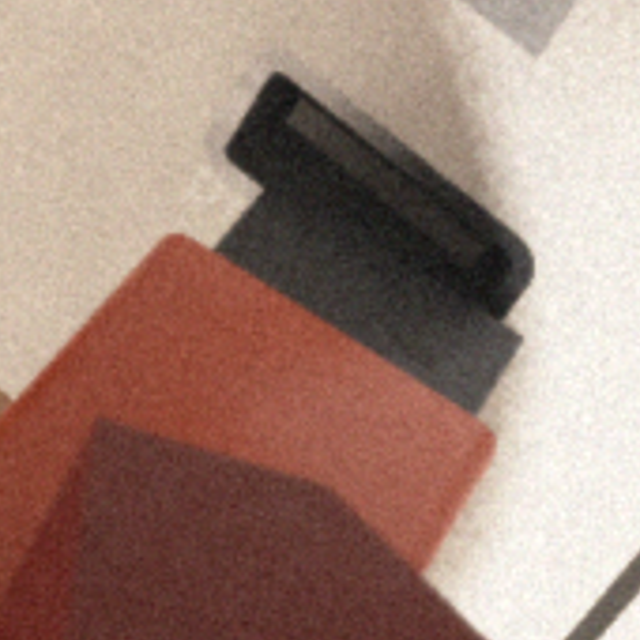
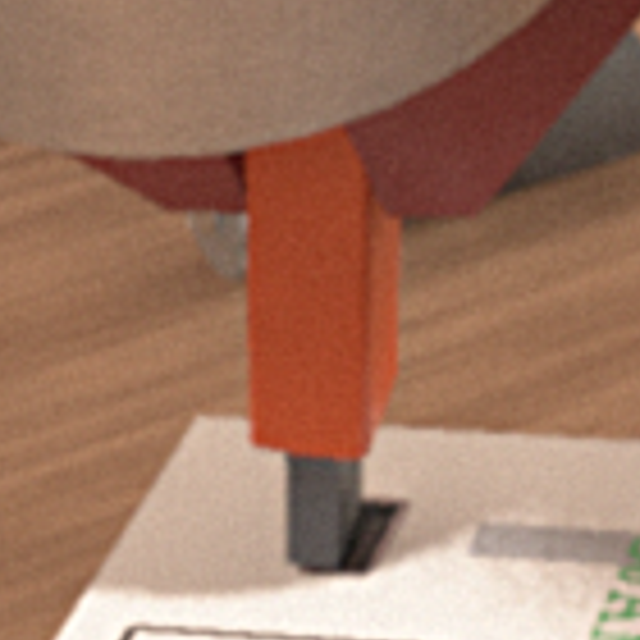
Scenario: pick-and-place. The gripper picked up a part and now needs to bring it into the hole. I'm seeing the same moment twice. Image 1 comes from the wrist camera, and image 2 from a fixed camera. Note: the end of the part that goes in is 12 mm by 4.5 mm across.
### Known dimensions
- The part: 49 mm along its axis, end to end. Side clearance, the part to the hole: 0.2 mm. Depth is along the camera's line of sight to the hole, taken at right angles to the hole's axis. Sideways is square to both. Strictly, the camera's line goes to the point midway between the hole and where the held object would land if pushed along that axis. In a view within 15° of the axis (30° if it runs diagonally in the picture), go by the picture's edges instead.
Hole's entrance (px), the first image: (366, 206)
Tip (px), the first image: (375, 297)
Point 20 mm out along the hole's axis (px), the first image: (126, 420)
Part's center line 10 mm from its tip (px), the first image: (298, 402)
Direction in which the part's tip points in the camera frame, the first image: [0.35, -0.50, 0.79]
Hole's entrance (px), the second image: (355, 536)
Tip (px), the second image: (325, 528)
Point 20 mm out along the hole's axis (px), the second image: (338, 323)
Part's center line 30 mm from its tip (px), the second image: (323, 226)
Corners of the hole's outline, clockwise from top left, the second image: (345, 500), (402, 503), (364, 572), (307, 569)
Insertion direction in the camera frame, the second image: [0.07, 0.92, 0.39]
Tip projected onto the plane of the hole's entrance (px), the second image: (327, 549)
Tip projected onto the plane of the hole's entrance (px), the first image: (396, 277)
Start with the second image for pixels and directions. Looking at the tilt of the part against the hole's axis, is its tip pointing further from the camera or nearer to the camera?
Further
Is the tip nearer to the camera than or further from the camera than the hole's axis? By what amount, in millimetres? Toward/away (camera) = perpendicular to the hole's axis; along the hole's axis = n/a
Nearer, 2.0 mm
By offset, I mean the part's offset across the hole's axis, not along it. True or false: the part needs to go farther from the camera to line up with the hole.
True
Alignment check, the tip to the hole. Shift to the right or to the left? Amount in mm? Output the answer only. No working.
Right, 2.5 mm
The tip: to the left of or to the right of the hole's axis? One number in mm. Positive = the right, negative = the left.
-2.5
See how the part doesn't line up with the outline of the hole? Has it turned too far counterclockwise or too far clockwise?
counterclockwise
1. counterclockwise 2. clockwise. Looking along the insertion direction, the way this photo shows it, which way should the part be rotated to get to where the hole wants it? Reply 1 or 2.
2
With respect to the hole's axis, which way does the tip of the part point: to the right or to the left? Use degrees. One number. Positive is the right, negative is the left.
-3.7
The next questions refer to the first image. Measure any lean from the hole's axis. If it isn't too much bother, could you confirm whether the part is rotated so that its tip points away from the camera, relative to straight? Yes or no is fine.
Yes
